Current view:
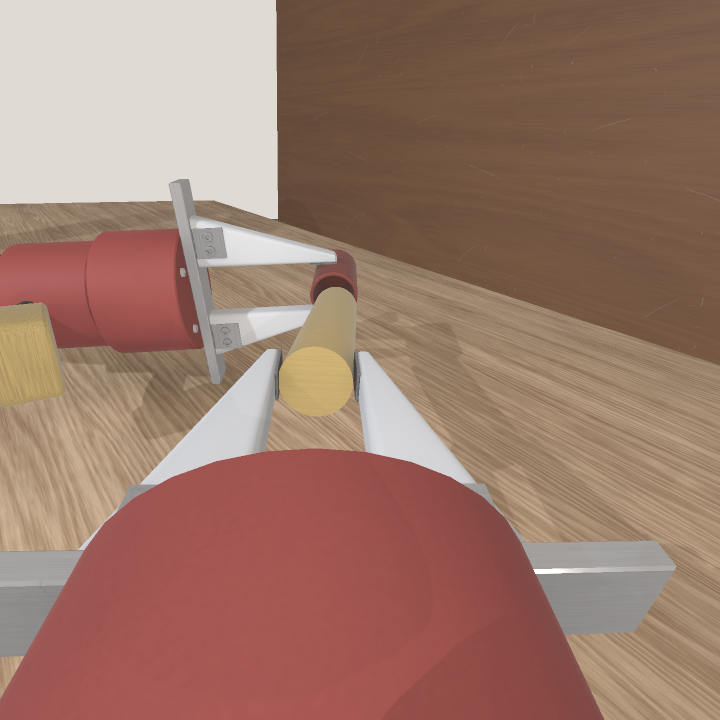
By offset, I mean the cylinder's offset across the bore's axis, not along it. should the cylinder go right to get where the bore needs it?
no

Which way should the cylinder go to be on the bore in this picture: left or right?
left

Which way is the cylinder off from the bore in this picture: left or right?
right

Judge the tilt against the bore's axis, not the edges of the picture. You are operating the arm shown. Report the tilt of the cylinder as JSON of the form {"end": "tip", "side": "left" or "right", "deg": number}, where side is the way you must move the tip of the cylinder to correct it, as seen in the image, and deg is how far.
{"end": "tip", "side": "left", "deg": 2.4}

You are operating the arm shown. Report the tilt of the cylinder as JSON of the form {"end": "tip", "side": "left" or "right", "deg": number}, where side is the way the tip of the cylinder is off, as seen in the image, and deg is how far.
{"end": "tip", "side": "right", "deg": 2.4}

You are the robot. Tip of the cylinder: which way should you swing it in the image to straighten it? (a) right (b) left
b

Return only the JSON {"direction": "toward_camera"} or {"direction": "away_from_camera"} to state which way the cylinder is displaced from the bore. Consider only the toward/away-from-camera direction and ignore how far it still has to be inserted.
{"direction": "away_from_camera"}

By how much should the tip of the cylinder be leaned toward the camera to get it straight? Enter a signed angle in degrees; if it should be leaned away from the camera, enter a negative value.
9.5°

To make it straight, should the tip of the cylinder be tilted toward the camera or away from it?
The tip should be tilted 9.5° toward the camera.

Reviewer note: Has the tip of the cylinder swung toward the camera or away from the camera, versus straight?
The tip has swung 9.5° away from the camera.
